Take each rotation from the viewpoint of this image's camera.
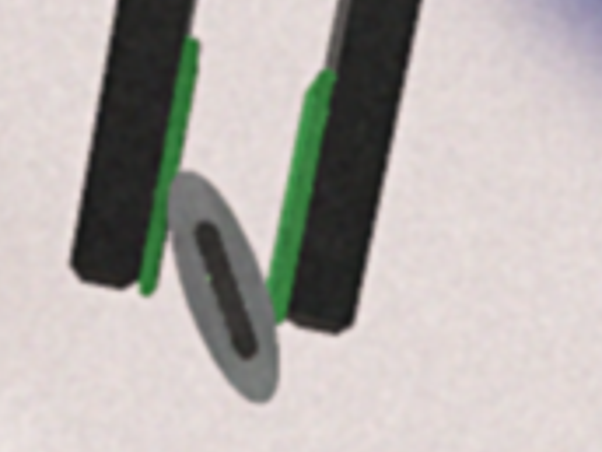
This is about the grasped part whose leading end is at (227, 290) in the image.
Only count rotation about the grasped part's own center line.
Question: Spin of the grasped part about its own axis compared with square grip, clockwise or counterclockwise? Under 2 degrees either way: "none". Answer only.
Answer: Counterclockwise
